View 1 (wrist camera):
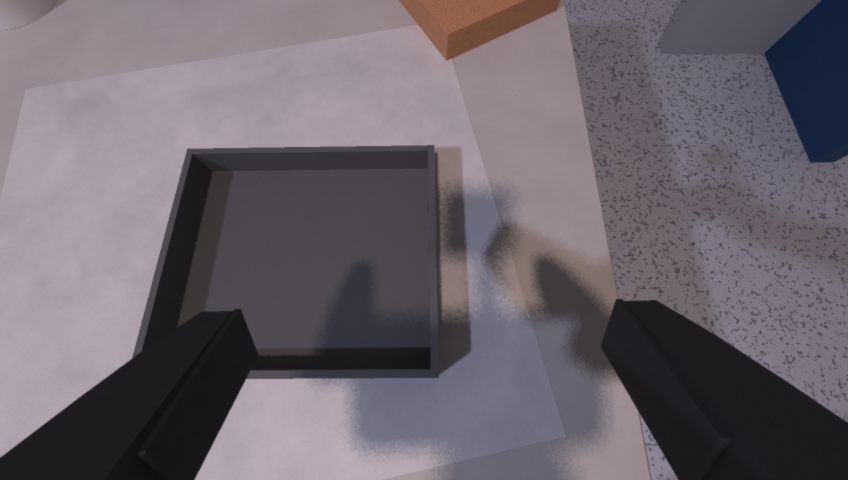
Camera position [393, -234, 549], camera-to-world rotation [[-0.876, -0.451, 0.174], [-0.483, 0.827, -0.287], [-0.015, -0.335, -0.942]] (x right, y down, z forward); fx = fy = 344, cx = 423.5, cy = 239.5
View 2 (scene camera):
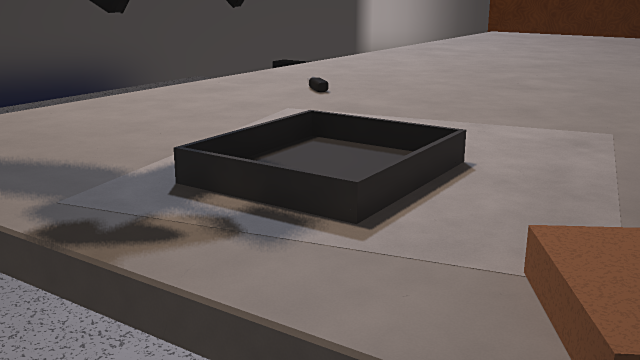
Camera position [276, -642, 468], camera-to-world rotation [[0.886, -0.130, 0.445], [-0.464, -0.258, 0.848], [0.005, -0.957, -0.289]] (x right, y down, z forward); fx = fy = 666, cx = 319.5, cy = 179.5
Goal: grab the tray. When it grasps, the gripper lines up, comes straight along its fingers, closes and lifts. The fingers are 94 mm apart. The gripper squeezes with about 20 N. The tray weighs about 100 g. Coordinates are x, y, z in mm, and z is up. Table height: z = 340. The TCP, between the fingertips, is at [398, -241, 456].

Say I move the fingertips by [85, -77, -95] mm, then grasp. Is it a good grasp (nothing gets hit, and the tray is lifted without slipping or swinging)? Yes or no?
Yes

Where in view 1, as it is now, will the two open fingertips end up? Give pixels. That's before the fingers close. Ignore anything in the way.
[294, 167] and [443, 162]

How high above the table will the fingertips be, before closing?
21 mm

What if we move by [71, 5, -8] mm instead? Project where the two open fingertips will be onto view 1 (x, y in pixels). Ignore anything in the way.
[78, 237] and [372, 229]

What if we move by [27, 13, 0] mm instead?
[142, 325] and [494, 316]

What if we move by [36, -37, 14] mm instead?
[207, 142] and [549, 133]

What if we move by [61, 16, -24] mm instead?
[117, 292] and [388, 285]
